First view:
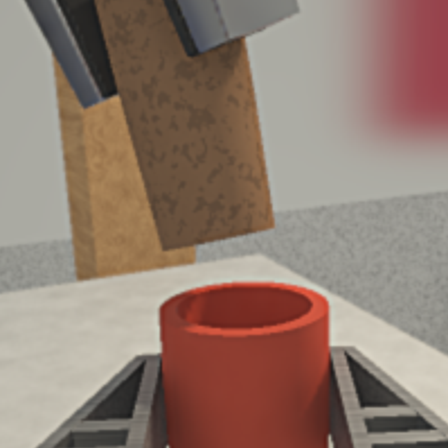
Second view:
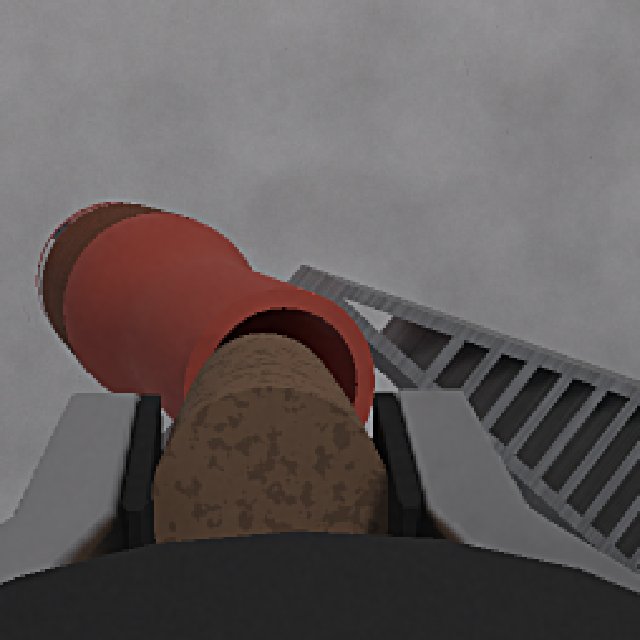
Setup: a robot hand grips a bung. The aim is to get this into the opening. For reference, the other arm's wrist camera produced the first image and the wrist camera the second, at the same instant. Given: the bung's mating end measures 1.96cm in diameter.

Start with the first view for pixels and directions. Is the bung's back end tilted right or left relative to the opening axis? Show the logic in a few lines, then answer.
Tip at x=219, y=239
30 mm back along its center line: x=176, y=39
If it were straight, that would be at x=209, y=29
The difference has a component of 35.6 px left
At about 7.01 px/mm, that's 35.6 / 7.01 = 5.1 mm
Its back end leans asin(5.1 / 30) = 10° that way, so its tip points right
=> Left
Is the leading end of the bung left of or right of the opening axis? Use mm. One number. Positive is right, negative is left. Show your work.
Tip at x=219, y=239, opening at x=244, y=305
Gap along the axis ≈ 9.4 mm
Pushed straight in, it lands at x=222, y=298
Its miss has a component of 22.0 px left
Scale that way ≈ 6.56 px/mm
Offset = 22.0 / 6.56 = 3.4 mm
=> -3.4
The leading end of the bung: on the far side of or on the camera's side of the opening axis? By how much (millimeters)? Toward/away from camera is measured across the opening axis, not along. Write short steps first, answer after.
The first view: tip at x=219, y=239, opening at x=244, y=305
The second view: tip at x=263, y=405, opening at x=281, y=387
Let g be the gap along the axis, d the offset away from the first view's camera, and s the offset to the right in the first view
s ≈ -3.4 mm
In the first view it looks 10.2 mm out along the axis: 0.95 g + 0.31 d = 10.2
In the second view it looks -0.7 mm out along the axis: 0.35 g - 0.93 d + 0.09 s = -0.7
Solving: g = 9.4 mm, d = 4.0 mm
=> 4.0 mm to the far side
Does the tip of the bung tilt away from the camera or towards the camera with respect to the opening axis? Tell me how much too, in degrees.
12° towards
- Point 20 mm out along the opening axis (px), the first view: x=239, y=172
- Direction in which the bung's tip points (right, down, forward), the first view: [0.20, 0.97, 0.10]
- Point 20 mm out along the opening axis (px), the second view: x=333, y=421
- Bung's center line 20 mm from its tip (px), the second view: x=266, y=446
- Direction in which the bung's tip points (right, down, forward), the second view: [-0.03, -0.09, 1.00]
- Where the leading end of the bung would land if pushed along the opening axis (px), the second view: x=242, y=390
